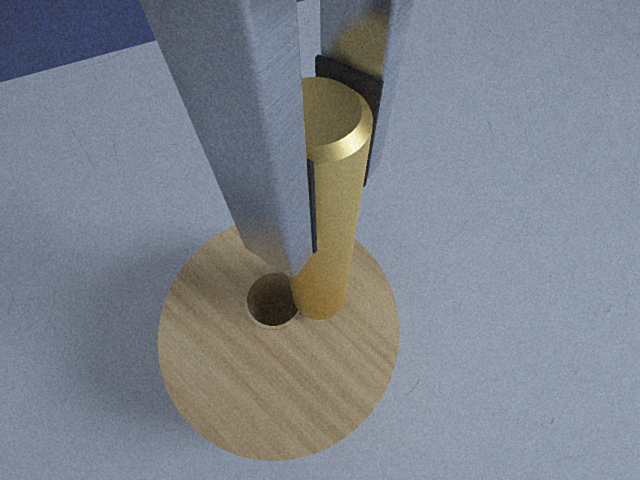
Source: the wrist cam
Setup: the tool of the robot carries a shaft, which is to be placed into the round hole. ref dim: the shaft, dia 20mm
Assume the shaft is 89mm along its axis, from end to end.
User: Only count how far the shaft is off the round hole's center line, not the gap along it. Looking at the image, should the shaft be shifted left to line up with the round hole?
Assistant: Yes
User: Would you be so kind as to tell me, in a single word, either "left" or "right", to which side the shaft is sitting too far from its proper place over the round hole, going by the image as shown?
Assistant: right
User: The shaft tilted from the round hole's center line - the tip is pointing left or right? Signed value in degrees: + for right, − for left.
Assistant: +1.3
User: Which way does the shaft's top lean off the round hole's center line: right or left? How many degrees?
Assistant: Left, 1.3°
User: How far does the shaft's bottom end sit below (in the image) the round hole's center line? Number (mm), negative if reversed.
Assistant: -0.9
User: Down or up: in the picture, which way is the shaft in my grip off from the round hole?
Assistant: up
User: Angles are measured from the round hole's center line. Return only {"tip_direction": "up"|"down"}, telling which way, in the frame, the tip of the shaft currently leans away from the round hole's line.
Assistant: {"tip_direction": "down"}
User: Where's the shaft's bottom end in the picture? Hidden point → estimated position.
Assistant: [319, 295]
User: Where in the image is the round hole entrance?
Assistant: [274, 298]
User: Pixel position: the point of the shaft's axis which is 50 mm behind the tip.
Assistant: [317, 230]
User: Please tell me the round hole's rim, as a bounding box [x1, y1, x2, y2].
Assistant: [247, 272, 301, 325]
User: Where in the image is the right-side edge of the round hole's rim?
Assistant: [301, 298]
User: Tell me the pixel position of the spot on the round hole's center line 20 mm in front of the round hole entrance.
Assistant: [267, 284]
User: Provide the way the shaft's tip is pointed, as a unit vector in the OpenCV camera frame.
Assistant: [0.01, 0.48, 0.88]
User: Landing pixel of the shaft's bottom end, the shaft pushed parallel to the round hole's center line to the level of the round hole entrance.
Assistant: [319, 296]
